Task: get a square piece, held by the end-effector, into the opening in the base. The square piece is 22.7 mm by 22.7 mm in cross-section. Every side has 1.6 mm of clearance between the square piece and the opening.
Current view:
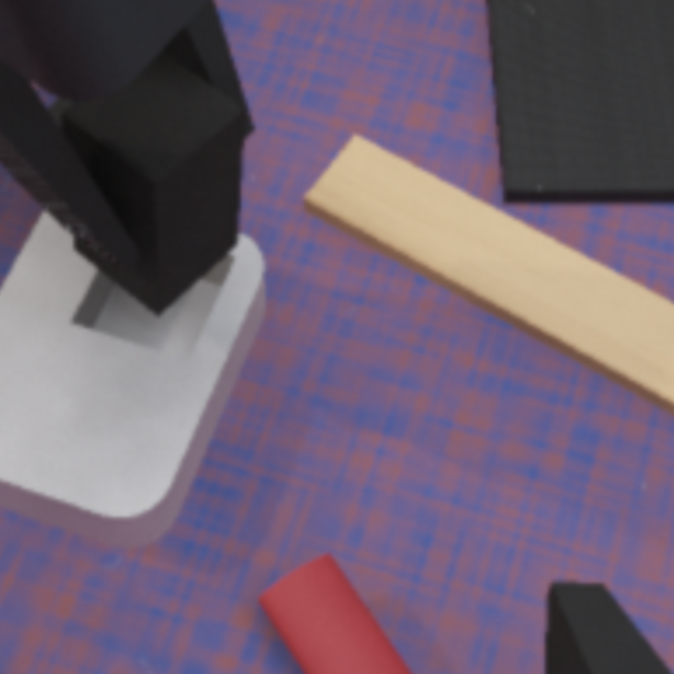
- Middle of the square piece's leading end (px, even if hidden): (156, 250)
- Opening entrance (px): (154, 289)
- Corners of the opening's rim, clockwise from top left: (122, 222), (236, 256), (188, 360), (70, 322)
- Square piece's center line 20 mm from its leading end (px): (155, 189)
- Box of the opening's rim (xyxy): [70, 222, 236, 360]
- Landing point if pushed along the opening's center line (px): (163, 288)
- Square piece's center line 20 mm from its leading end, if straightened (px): (146, 192)

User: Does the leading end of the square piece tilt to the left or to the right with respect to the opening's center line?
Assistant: Left

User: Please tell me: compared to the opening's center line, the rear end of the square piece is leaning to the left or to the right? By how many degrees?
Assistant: 5° right

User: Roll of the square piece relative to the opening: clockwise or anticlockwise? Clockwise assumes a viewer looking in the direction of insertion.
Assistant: Clockwise

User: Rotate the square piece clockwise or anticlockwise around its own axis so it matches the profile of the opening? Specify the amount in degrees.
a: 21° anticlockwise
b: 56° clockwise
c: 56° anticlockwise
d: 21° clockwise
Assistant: a
